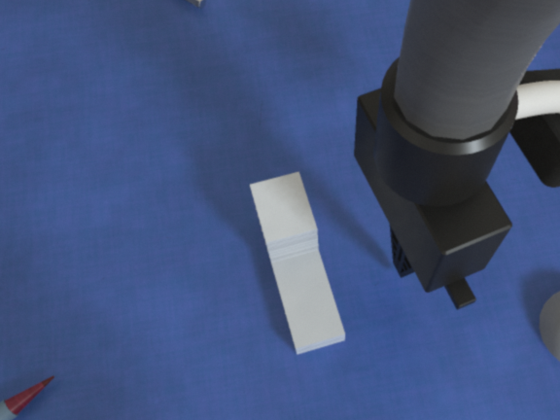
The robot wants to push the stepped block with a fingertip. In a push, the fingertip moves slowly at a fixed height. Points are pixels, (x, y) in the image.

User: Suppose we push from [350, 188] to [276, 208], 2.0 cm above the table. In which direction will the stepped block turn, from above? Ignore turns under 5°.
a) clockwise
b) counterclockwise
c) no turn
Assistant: b
